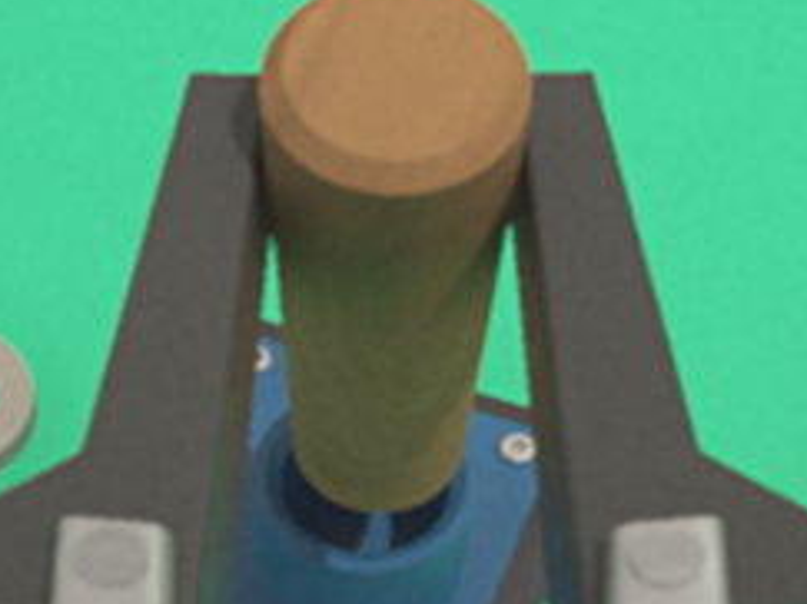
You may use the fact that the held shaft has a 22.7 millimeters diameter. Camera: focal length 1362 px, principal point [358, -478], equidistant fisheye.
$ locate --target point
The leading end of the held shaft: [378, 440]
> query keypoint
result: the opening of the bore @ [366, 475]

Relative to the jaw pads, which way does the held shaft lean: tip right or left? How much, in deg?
1.2° left

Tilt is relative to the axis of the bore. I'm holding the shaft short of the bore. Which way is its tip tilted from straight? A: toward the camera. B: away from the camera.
B

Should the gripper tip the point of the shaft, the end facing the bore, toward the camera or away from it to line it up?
Toward the camera

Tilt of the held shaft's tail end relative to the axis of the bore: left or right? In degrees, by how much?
0.4° left

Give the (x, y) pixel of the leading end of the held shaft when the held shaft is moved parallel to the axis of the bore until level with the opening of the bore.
[376, 468]

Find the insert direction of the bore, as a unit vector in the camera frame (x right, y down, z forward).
[-0.02, 0.93, 0.37]

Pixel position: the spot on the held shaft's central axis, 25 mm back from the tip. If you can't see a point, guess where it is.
[382, 372]

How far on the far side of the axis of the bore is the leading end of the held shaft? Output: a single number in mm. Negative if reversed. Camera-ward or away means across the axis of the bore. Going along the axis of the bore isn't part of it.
+1.3

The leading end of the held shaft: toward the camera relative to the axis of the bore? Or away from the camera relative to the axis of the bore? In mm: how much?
1.3 mm away

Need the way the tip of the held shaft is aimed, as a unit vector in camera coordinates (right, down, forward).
[0.00, 0.85, 0.52]
